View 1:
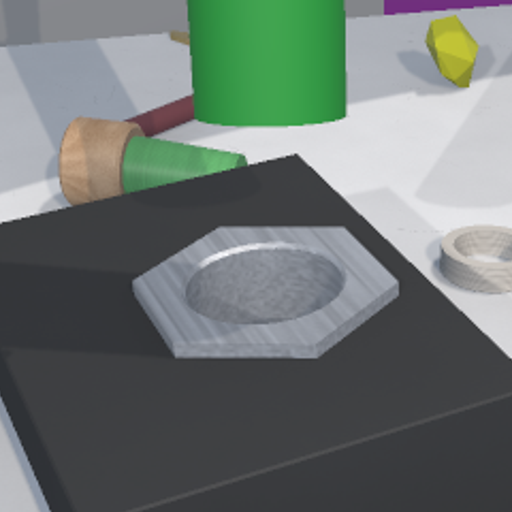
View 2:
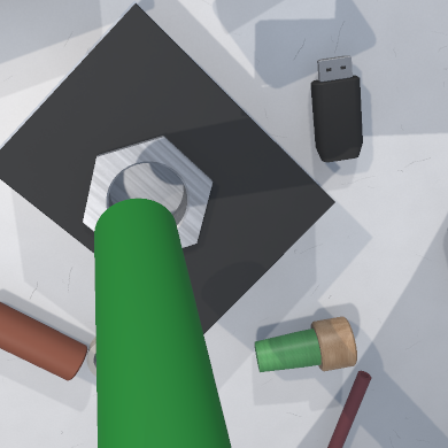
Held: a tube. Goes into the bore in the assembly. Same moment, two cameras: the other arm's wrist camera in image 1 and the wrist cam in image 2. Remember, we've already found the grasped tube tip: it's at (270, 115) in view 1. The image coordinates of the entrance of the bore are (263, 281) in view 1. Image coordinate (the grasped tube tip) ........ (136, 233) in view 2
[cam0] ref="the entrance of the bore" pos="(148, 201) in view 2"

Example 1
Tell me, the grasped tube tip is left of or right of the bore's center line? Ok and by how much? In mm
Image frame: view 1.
Right, 4.6 mm
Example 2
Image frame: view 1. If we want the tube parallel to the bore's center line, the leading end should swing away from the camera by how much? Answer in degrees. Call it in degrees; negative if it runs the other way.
14
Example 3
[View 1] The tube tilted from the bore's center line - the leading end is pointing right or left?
Left
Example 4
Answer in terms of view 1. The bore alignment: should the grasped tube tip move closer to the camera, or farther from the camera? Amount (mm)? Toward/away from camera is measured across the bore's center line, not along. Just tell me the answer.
Farther, 2.2 mm
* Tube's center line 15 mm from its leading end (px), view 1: (267, 25)
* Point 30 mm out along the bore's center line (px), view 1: (246, 132)
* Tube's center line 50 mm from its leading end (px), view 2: (151, 348)
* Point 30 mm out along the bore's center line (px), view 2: (151, 228)
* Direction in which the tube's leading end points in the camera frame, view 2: [-0.21, -0.48, 0.85]
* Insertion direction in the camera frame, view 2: [-0.16, -0.25, 0.95]
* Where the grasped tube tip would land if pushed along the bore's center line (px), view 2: (135, 202)
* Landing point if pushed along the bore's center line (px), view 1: (288, 284)
